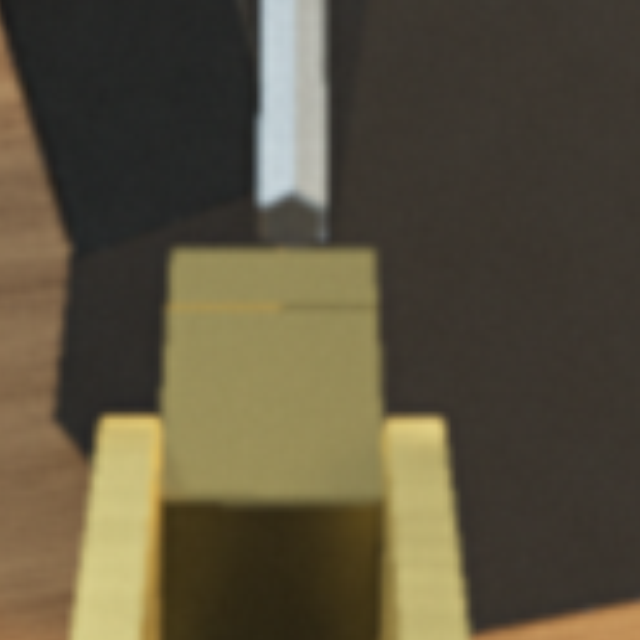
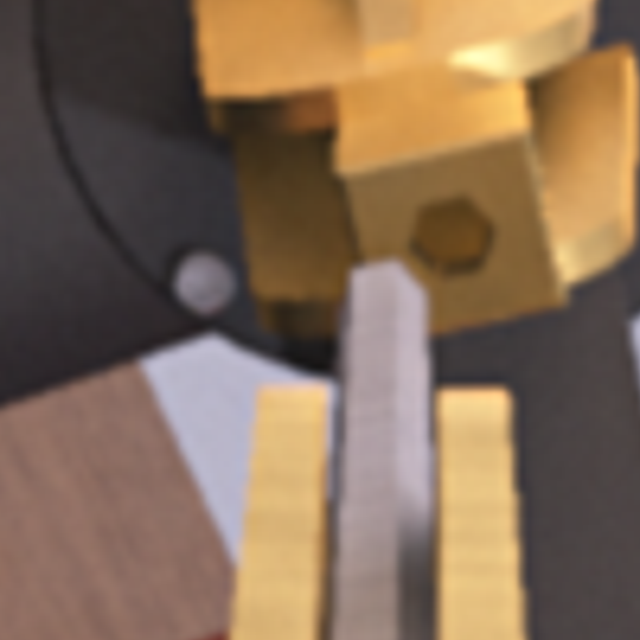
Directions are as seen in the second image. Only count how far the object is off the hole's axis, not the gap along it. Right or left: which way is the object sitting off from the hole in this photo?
left
